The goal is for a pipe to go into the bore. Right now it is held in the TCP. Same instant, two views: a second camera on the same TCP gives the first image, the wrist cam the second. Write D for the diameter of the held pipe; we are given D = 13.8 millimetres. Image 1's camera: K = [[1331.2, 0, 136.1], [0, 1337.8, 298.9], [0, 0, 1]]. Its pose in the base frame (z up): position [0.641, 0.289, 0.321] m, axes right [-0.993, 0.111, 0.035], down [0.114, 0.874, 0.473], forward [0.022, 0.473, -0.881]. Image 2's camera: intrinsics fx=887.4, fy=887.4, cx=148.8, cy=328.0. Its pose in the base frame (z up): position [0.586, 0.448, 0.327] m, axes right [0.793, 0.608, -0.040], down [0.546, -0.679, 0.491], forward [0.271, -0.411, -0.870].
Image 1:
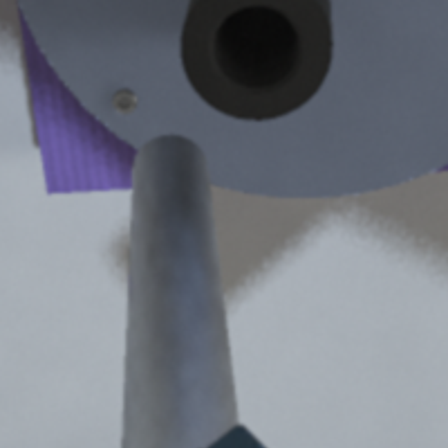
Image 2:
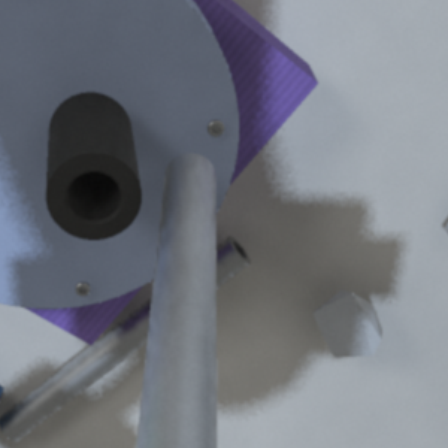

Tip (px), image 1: [170, 171]
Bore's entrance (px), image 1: [256, 49]
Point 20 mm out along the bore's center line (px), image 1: [252, 89]
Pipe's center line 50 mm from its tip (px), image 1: [174, 280]
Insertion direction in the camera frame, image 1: [0.11, -0.48, 0.87]
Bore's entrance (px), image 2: [94, 197]
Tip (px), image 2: [190, 176]
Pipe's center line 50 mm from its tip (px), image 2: [185, 271]
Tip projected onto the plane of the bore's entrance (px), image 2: [189, 173]
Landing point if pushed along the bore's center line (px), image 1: [171, 166]

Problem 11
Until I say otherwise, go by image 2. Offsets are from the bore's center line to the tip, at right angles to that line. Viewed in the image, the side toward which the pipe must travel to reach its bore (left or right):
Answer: Left

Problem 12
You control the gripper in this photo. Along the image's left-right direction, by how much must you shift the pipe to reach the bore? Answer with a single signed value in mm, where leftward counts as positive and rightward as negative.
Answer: +26.7 mm

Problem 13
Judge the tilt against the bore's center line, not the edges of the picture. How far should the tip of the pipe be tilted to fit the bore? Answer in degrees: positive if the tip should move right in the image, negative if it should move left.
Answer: -7.6°

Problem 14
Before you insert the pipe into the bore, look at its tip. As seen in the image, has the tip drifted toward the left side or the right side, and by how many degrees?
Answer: The right side, 7.6 degrees

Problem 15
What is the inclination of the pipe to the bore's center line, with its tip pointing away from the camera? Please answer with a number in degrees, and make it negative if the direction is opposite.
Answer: 1.3

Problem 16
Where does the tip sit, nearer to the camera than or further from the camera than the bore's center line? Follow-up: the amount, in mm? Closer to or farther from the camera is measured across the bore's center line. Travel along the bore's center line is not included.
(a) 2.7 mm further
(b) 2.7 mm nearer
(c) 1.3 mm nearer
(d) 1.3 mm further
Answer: b

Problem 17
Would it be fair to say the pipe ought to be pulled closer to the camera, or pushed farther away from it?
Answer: pushed
